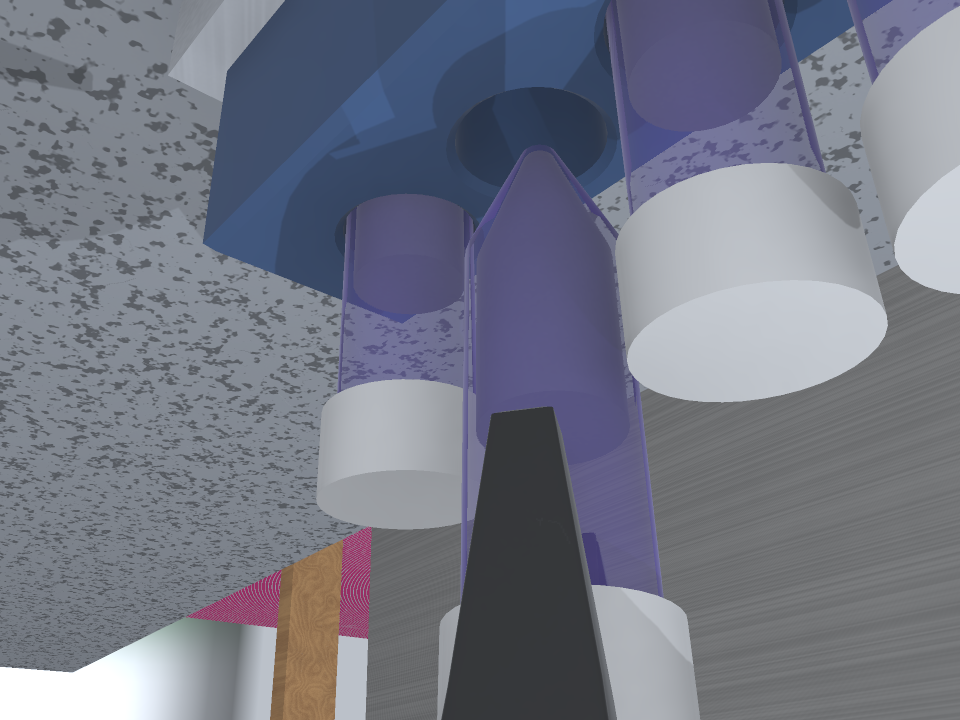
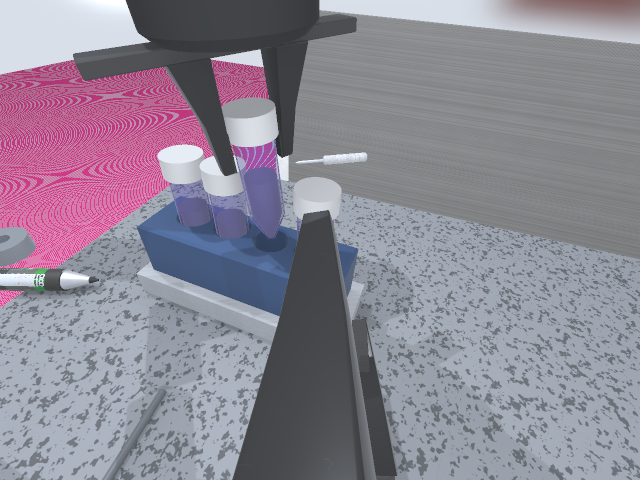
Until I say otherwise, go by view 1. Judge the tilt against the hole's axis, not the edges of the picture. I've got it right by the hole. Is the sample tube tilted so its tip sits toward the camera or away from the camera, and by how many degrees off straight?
Tip away from the camera, 6°
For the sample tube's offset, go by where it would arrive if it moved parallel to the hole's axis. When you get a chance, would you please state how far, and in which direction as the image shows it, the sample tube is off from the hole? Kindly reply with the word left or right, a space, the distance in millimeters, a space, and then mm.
right 1 mm
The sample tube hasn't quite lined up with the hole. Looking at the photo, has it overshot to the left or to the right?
It has overshot to the right.
